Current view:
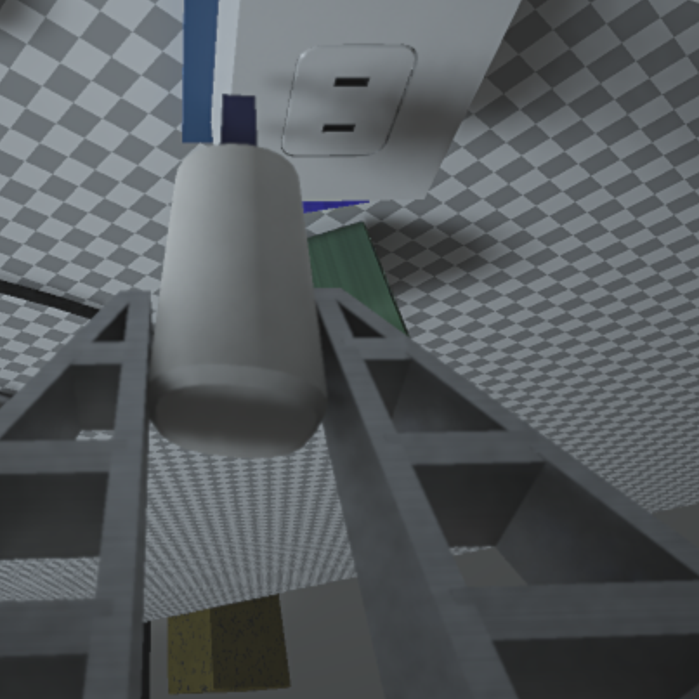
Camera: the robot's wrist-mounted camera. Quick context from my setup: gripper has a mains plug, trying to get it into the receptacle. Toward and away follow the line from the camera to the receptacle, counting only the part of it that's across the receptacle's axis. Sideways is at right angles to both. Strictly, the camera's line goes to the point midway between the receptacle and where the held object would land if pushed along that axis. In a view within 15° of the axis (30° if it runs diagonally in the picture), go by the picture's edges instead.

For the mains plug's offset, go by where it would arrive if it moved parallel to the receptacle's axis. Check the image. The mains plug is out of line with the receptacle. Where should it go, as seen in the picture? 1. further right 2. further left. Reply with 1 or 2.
1
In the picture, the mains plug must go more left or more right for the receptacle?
More right
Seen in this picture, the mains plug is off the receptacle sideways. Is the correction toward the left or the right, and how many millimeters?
Toward the right, 22 mm
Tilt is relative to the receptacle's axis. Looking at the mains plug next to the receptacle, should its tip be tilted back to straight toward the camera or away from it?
Its tip should be tilted back toward the camera.
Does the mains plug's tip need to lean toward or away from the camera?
It needs to lean toward the camera.
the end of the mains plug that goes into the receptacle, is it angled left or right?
right
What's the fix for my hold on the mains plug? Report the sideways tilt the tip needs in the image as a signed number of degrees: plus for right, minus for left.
-6°
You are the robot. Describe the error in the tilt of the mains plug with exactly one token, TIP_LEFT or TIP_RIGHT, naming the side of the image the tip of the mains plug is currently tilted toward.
TIP_RIGHT
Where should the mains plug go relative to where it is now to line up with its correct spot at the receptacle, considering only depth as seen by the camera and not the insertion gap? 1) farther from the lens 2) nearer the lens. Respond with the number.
1
